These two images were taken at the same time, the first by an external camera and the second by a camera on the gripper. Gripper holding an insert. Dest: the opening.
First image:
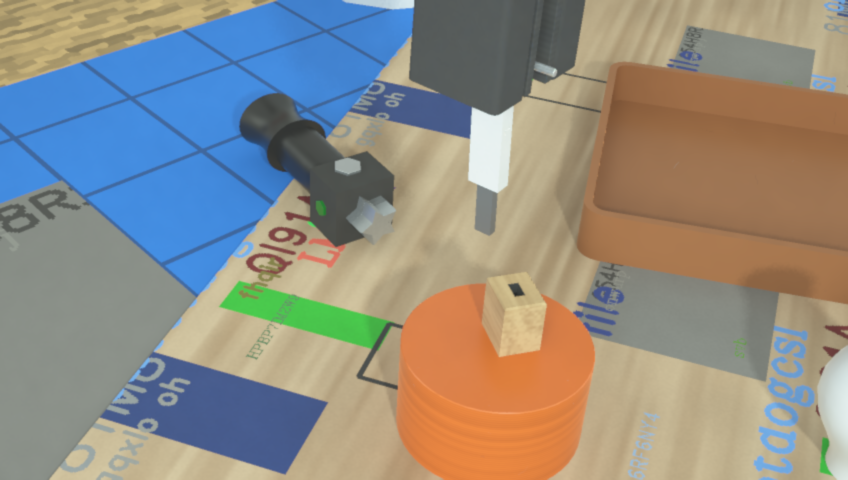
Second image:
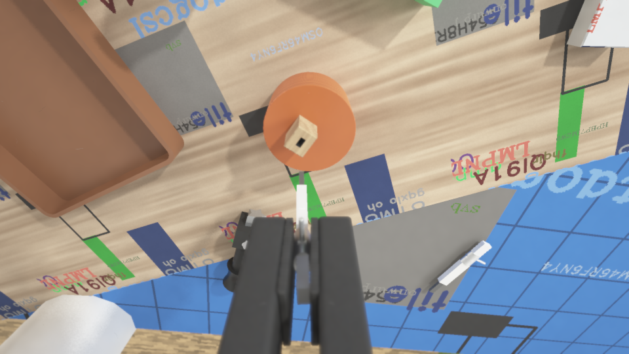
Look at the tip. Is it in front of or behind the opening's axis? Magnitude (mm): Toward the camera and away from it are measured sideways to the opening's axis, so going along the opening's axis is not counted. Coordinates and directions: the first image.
behind, 4.4 mm
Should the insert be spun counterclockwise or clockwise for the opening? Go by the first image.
Clockwise
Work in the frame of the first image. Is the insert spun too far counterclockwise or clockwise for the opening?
Counterclockwise
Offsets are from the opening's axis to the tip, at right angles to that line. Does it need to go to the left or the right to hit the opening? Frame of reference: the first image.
right
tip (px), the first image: (484, 230)
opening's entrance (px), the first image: (516, 289)
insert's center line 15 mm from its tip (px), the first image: (488, 172)
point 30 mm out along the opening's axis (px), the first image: (531, 174)
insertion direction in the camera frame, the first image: [-0.05, 0.80, 0.59]
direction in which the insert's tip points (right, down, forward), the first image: [-0.02, 0.80, 0.60]
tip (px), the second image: (301, 175)
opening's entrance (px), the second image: (300, 142)
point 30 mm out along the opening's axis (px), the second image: (298, 179)
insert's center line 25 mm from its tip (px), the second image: (302, 214)
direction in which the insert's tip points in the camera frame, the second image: [-0.04, -0.54, 0.84]
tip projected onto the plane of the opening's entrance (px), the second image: (302, 161)
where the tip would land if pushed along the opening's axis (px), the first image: (480, 272)
